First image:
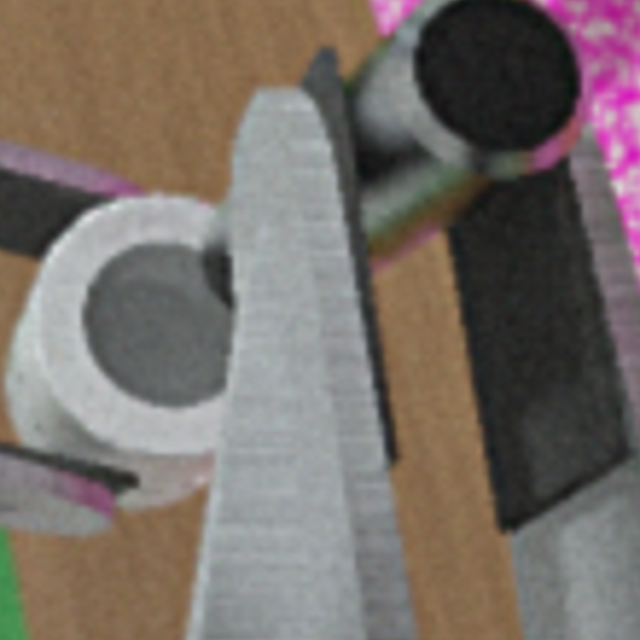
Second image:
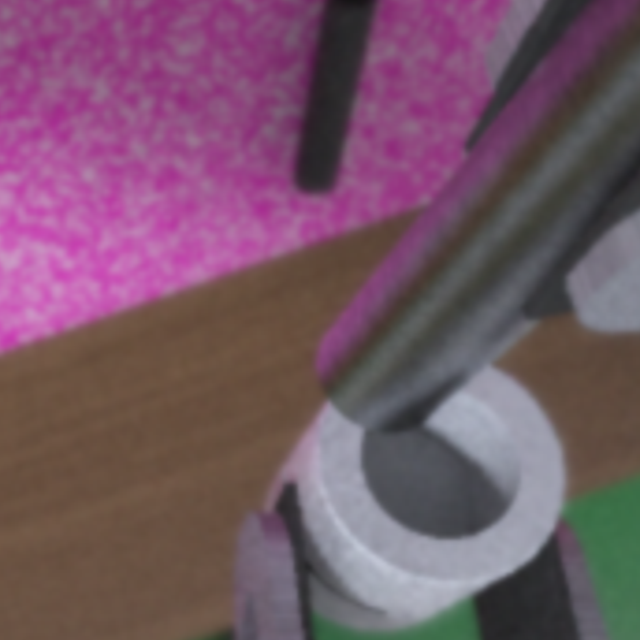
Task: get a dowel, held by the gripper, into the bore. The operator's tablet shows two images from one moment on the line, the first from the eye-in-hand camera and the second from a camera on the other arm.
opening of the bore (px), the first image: (167, 323)
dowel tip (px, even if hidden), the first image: (266, 257)
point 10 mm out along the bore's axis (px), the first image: (190, 289)
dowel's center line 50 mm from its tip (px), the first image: (478, 86)
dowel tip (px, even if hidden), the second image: (376, 376)
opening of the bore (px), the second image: (440, 462)
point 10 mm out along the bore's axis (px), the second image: (482, 423)
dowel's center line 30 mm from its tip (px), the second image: (556, 187)
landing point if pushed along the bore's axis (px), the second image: (365, 390)
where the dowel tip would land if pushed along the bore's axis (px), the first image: (257, 269)
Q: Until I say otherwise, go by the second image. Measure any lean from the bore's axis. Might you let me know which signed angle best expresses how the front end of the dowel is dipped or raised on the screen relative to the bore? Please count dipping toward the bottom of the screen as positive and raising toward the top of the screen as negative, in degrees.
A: +1.6°
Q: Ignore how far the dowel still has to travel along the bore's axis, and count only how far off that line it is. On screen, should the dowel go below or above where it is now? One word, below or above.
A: below
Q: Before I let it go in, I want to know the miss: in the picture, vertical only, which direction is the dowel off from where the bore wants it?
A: Up
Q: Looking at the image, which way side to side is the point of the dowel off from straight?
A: Left
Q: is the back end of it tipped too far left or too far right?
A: right
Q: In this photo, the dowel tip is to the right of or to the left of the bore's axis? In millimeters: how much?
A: left, 6.0 mm
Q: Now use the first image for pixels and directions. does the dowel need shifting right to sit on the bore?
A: no
